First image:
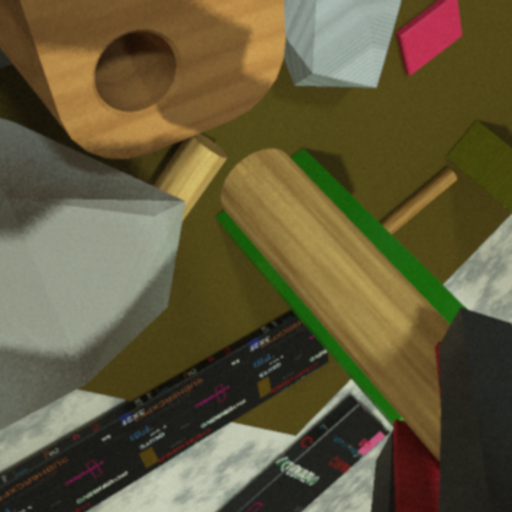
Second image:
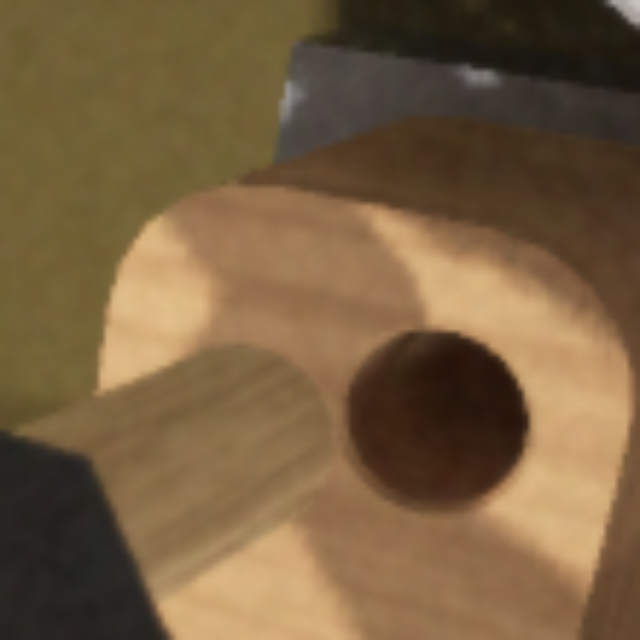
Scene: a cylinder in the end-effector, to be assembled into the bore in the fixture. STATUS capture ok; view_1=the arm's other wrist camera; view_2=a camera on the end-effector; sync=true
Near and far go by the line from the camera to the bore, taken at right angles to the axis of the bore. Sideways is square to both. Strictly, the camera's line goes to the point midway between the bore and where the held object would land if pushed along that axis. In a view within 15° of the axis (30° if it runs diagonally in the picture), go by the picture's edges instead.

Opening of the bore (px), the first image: (138, 75)
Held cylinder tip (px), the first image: (257, 184)
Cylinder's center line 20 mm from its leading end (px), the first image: (340, 276)
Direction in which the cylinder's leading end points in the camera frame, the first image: [-0.61, -0.68, 0.40]
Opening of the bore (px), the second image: (431, 419)
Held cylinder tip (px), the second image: (240, 437)
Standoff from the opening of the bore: 25.5 mm
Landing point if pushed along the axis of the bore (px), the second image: (383, 348)
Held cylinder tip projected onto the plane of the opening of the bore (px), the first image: (169, 90)

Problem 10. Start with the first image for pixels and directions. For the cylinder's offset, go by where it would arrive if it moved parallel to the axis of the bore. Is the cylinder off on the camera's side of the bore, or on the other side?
the other side

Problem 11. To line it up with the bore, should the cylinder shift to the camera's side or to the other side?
the camera's side

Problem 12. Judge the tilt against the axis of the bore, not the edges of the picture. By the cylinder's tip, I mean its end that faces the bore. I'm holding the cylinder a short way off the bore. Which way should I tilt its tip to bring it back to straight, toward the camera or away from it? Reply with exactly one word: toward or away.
away

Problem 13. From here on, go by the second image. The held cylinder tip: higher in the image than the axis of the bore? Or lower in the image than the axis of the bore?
Higher
